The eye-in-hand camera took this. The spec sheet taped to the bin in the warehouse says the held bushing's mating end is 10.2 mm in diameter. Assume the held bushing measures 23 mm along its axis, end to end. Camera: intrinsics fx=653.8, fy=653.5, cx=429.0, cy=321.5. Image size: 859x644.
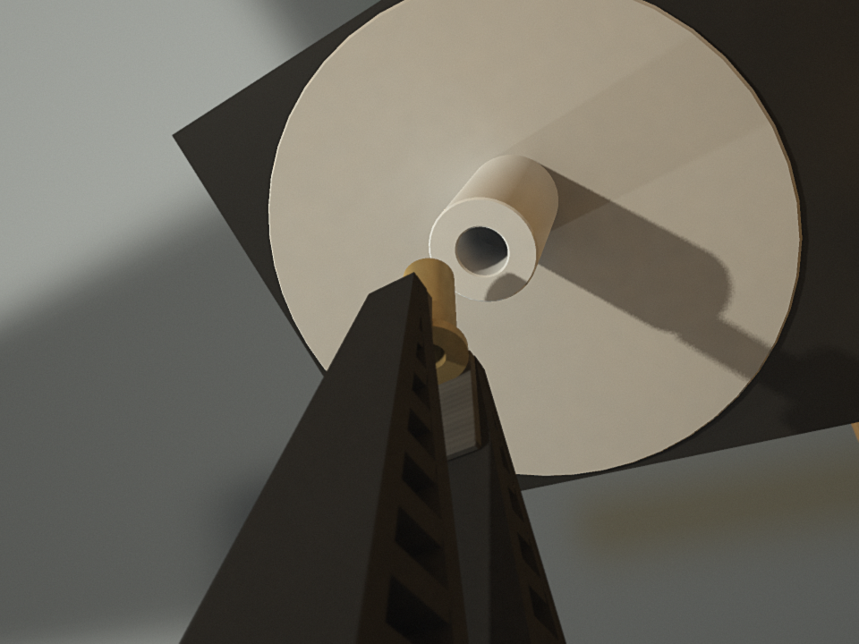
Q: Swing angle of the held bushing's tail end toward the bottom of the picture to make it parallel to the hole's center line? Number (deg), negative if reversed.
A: -10
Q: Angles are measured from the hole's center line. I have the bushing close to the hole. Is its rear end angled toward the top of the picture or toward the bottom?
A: Bottom
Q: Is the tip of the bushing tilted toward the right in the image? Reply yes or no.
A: no
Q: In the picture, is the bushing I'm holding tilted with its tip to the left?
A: Yes
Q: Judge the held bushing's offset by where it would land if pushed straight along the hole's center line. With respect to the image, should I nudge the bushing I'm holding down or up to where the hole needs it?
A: up
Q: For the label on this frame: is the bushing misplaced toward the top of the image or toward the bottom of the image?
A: Bottom
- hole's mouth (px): [481, 252]
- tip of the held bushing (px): [428, 279]
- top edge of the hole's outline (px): [482, 227]
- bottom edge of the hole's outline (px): [480, 275]
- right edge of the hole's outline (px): [507, 255]
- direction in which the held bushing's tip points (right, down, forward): [0.00, -0.63, 0.78]
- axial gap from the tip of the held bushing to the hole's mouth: 10 mm
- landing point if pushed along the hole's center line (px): [442, 259]
